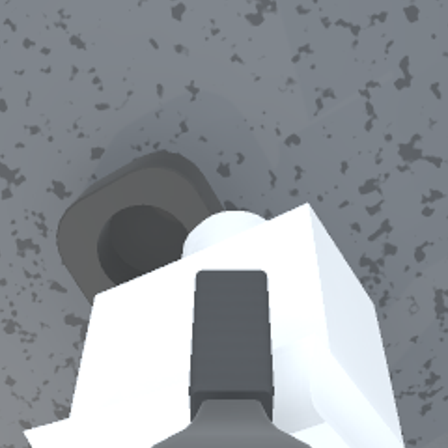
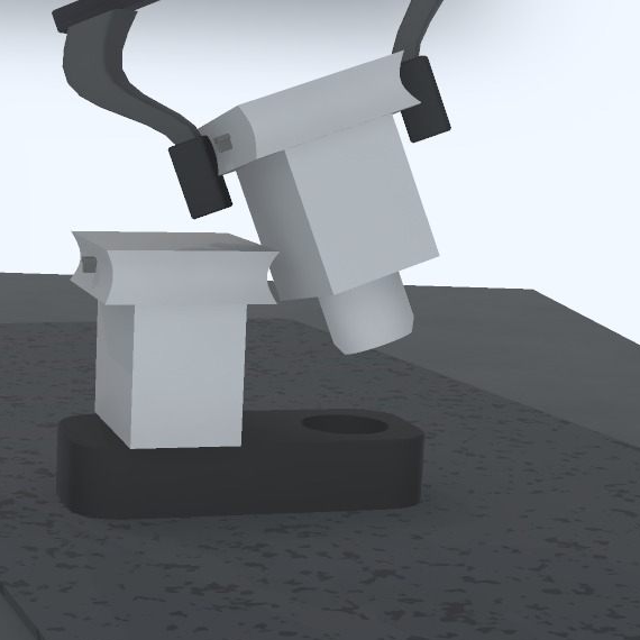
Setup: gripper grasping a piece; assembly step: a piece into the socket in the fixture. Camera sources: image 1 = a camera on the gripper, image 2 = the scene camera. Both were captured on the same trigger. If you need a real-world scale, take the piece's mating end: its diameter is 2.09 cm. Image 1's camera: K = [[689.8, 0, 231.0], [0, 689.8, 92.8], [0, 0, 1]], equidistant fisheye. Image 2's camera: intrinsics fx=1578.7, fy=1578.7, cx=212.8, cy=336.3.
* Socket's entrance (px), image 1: (144, 251)
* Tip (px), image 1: (235, 245)
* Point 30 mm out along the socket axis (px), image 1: (124, 298)
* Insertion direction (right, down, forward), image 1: [0.02, -0.10, 0.99]
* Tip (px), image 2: (377, 342)
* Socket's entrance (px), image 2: (344, 424)
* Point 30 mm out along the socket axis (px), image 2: (350, 312)
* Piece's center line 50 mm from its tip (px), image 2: (312, 151)
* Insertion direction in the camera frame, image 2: [-0.04, 0.99, 0.16]
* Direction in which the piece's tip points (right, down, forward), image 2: [0.33, 0.94, 0.07]
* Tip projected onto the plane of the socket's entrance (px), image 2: (372, 445)
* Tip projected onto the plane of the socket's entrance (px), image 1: (236, 210)
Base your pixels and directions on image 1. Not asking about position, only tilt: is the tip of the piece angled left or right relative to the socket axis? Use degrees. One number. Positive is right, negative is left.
-6.1
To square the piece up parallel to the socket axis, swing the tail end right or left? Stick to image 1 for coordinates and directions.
Left
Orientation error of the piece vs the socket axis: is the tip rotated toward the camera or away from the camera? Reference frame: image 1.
Toward
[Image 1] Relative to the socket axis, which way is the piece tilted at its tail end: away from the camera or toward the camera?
Away
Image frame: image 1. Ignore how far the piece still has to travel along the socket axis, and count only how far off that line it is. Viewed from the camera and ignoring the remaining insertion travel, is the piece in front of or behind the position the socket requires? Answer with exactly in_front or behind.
in_front
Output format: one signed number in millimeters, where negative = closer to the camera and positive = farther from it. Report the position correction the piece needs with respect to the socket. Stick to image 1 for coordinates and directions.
15.9
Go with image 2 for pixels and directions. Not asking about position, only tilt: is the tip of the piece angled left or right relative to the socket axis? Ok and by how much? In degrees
Right, 21.6°
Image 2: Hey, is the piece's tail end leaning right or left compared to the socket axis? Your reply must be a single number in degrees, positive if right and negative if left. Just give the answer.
-21.6
